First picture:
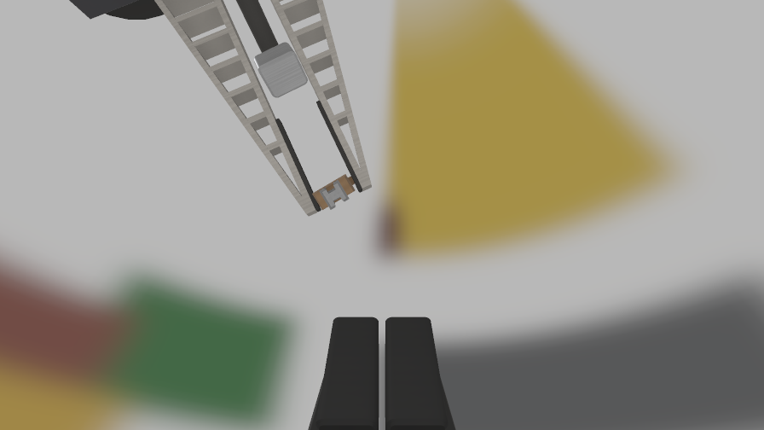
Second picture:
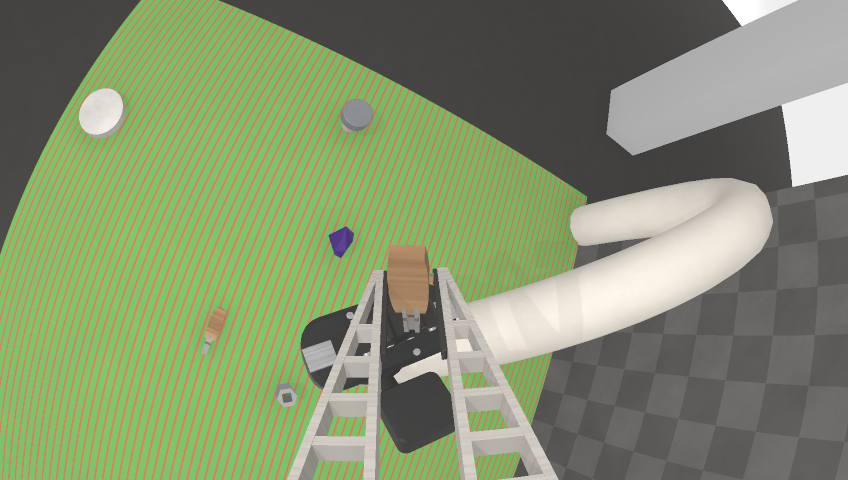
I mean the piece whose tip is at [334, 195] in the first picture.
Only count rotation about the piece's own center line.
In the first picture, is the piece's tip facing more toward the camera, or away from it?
toward
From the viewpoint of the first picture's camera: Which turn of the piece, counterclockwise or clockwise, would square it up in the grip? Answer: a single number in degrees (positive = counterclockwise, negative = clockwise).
-6
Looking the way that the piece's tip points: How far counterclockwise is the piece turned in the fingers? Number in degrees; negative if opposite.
-6
